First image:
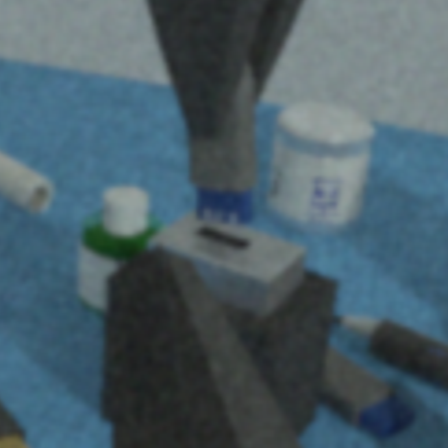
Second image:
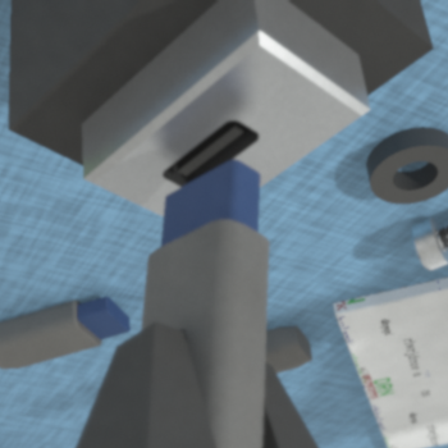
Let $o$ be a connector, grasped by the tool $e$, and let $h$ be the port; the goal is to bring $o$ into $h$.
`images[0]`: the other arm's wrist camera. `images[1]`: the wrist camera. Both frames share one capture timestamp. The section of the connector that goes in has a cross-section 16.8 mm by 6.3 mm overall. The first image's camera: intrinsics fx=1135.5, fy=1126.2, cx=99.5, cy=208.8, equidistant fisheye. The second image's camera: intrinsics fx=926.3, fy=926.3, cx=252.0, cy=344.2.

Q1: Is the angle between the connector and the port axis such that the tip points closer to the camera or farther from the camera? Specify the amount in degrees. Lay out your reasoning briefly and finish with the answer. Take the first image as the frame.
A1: If it were straight, the connector would be seen about 63° from end-on
It's seen about 70° from end-on
Its rear end leans 70 - 63 = 7° farther from the camera, so its tip points closer to the camera
Final answer: Closer, 7°
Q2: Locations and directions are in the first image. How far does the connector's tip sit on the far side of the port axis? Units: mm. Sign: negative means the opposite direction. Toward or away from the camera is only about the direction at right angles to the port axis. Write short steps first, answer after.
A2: The first image: tip at (224, 219), port at (223, 238)
The second image: tip at (211, 185), port at (210, 156)
Let g be the gap along the axis, d the offset away from the first image's camera, and s the offset to the right in the first image
s ≈ 0.0 mm
In the first image it looks 5.5 mm out along the axis: 0.88 g + 0.47 d = 5.5
In the second image it looks -0.2 mm across the axis (right is positive): -0.94 d + 0.35 s = -0.2
Solving: g = 6.1 mm, d = 0.2 mm
Final answer: 0.2
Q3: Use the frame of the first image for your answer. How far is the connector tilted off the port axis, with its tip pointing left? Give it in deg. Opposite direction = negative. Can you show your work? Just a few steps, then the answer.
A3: Tip at (224, 219)
20 mm back along its center line: (222, 156)
If it were straight, that would be at (230, 159)
The difference has a component of 8.8 px left
At about 3.44 px/mm, that's 8.8 / 3.44 = 2.6 mm
Its rear end leans asin(2.6 / 20) = 7° that way, so its tip points right
Final answer: -7
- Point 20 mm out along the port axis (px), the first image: (228, 178)
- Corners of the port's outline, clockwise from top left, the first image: (192, 233), (203, 225), (253, 242), (242, 251)
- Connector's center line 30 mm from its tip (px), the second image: (200, 363)
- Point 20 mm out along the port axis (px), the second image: (221, 260)
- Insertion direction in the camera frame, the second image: [-0.11, -0.87, 0.47]
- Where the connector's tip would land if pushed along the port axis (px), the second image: (208, 155)
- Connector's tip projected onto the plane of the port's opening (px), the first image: (223, 237)
